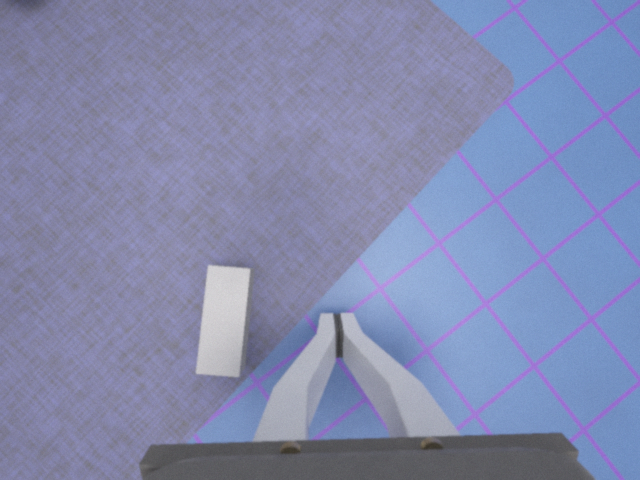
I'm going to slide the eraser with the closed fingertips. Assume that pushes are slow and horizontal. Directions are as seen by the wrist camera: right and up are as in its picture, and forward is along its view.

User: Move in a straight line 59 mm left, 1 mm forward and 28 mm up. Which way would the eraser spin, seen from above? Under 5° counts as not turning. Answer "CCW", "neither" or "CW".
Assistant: CCW

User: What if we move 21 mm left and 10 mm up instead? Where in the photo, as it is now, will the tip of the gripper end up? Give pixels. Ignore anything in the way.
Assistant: [295, 306]
